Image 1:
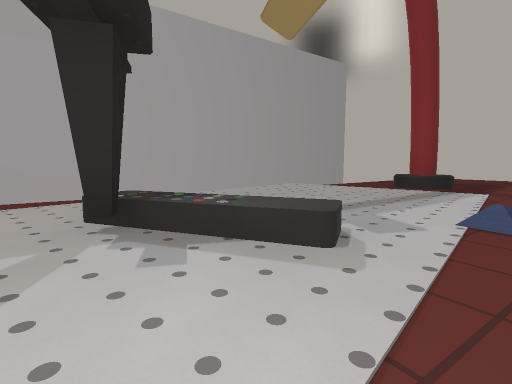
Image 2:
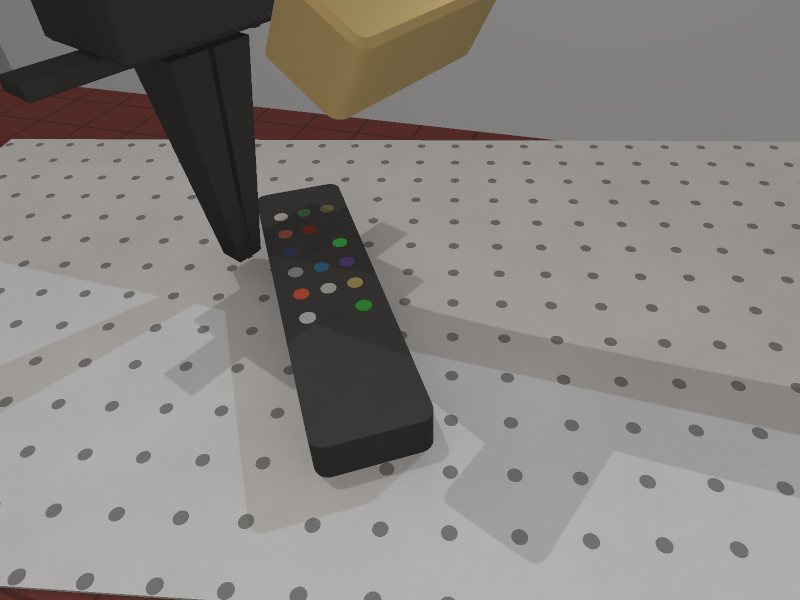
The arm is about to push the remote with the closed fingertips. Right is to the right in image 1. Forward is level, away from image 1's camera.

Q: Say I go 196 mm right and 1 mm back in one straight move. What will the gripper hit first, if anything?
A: The remote
